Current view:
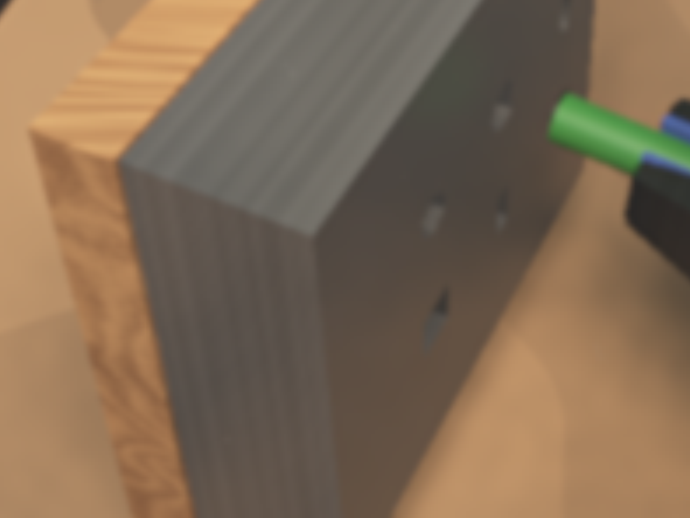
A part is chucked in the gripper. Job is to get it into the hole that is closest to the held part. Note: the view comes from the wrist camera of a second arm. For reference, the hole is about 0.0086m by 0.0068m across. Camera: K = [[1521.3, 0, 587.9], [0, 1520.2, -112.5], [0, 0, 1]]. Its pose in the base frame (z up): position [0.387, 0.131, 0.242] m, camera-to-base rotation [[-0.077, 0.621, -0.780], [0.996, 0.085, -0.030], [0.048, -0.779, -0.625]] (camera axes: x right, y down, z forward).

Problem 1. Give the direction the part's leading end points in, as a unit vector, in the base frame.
[-0.34, -0.94, 0.06]
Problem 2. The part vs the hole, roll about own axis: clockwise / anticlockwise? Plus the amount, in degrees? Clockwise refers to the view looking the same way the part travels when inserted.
Unclear from this view: probably between 21° clockwise and 11° anticlockwise. I'd look again from closer, or from another side.
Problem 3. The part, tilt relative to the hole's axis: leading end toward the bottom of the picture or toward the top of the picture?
Up
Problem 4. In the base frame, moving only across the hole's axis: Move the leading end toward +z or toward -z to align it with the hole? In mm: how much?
4.1 mm +z
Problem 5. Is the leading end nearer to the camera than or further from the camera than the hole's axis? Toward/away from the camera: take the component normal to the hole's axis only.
Further
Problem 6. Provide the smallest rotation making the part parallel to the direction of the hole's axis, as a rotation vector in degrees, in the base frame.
[3, -1, 2]
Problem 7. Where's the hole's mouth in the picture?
[504, 104]
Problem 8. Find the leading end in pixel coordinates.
[560, 117]
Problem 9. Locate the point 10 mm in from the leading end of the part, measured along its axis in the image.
[618, 141]
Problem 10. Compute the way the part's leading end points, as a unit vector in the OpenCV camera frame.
[-0.91, -0.34, 0.25]
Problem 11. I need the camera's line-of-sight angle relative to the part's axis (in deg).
77
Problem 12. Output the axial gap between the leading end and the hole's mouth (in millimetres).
7.4
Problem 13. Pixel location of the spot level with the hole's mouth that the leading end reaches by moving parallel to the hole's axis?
[517, 102]
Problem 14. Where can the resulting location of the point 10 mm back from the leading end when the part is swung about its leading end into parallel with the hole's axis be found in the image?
[619, 137]
